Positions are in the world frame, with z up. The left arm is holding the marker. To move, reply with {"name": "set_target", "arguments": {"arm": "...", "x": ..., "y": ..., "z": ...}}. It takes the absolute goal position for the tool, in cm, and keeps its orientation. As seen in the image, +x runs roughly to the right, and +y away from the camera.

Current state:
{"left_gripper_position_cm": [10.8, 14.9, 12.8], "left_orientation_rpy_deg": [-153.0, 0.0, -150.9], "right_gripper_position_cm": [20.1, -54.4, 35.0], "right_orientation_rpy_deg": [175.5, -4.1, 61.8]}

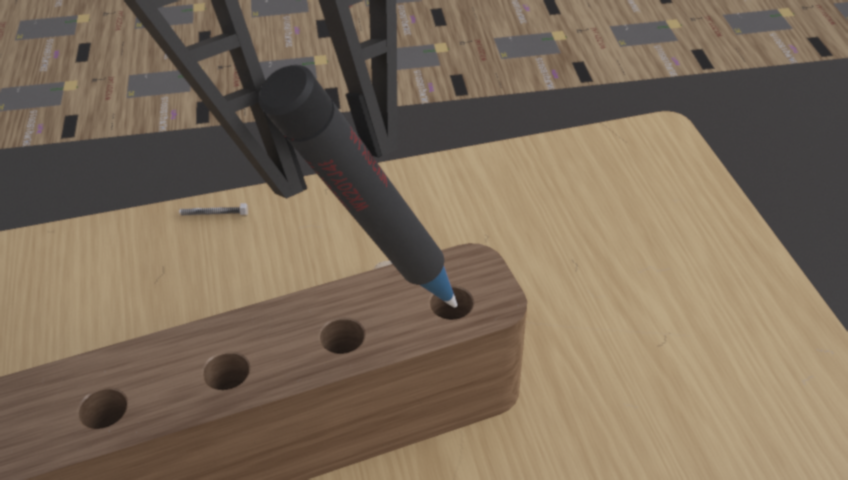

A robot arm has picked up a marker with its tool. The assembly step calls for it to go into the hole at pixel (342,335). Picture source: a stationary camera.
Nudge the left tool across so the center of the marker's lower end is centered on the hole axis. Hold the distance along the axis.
{"name": "set_target", "arguments": {"arm": "left", "x": 7.5, "y": 15.5, "z": 12.8}}
